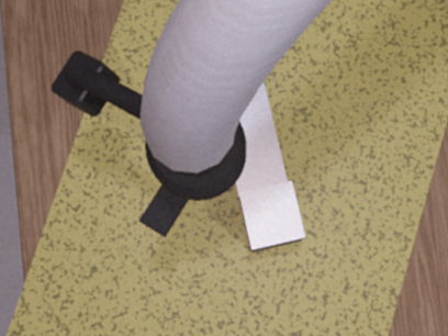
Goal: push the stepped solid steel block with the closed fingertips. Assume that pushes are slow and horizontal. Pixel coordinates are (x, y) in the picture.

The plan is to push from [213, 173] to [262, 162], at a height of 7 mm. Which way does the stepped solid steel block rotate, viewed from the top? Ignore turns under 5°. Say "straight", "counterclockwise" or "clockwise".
clockwise
